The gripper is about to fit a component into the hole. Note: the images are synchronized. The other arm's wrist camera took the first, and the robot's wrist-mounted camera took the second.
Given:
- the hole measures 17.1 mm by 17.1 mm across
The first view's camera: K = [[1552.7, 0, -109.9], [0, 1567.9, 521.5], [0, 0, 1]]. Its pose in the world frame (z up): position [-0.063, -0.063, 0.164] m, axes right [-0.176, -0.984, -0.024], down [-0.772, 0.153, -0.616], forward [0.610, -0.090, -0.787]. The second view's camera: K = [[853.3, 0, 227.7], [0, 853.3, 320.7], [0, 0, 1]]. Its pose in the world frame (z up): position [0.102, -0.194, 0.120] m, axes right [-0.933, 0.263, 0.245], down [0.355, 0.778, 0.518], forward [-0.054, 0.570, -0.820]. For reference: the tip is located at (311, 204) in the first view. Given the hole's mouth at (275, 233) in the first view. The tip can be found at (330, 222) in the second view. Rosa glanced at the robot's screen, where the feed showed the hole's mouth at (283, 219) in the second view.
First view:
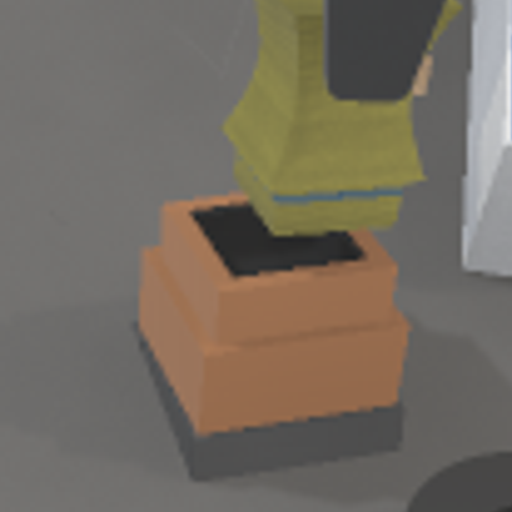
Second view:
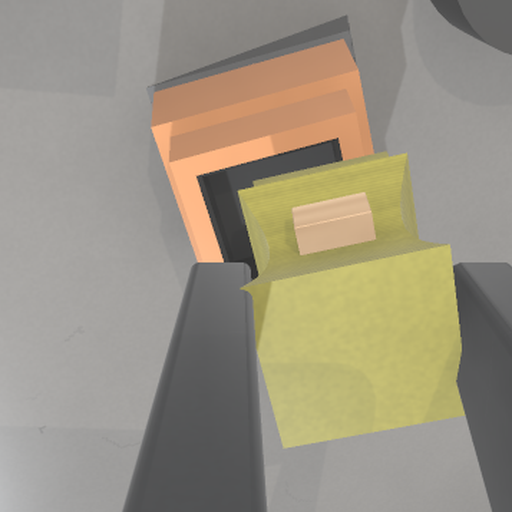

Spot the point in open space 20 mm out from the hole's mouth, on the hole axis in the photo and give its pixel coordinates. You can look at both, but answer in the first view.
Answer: (291, 91)
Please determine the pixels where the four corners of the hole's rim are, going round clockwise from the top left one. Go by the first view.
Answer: (193, 211), (313, 195), (362, 256), (235, 275)
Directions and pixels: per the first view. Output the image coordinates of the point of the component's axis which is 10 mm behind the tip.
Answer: (324, 129)
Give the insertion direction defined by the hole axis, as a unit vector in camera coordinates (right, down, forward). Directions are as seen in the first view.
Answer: [0.06, 0.77, 0.64]
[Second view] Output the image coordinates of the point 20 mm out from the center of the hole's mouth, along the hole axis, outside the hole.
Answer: (299, 305)
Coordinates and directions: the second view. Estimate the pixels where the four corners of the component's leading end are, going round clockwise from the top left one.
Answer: (257, 180), (382, 152), (399, 262), (282, 286)
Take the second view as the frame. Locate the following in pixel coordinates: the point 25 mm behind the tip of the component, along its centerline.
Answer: (356, 336)
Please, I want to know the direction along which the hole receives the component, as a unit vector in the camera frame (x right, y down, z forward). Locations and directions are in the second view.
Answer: [-0.04, -0.58, 0.81]
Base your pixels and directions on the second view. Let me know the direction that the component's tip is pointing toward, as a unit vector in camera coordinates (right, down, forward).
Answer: [0.00, -0.54, 0.84]
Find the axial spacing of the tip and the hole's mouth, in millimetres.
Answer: 7.1 mm
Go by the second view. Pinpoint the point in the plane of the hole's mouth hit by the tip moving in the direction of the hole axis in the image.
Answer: (322, 195)
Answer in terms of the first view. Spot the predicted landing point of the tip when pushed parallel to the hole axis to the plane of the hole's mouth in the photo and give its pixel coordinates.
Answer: (305, 253)
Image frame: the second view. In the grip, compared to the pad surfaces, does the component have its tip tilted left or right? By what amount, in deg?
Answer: 0.0°
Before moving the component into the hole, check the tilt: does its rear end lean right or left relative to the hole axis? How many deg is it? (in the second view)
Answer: left, 1.5°
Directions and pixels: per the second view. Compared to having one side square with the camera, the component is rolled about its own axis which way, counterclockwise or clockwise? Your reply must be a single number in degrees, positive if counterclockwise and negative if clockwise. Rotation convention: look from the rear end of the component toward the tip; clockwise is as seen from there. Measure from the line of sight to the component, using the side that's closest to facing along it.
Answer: -1.5
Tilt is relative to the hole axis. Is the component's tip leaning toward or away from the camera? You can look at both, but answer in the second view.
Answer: It's leaning away from the camera.
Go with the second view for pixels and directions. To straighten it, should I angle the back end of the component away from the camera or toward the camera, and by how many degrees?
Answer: Away from the camera, 3.1 degrees
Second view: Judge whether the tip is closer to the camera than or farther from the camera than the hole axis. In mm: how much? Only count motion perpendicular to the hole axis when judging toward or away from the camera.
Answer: closer, 2.0 mm
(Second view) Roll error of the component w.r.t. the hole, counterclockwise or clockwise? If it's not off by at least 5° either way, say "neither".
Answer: neither
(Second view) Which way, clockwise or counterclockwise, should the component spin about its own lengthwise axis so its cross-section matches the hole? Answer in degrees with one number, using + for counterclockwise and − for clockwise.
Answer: 1.7
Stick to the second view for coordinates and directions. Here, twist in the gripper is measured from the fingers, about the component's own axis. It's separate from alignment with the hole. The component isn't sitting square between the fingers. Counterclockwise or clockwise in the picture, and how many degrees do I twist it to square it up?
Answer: Clockwise, 13.6°
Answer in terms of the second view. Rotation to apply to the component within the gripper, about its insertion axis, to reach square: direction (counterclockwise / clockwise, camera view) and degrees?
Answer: clockwise, 13.6°
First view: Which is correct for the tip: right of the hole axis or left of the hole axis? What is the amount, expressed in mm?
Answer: right, 4.1 mm
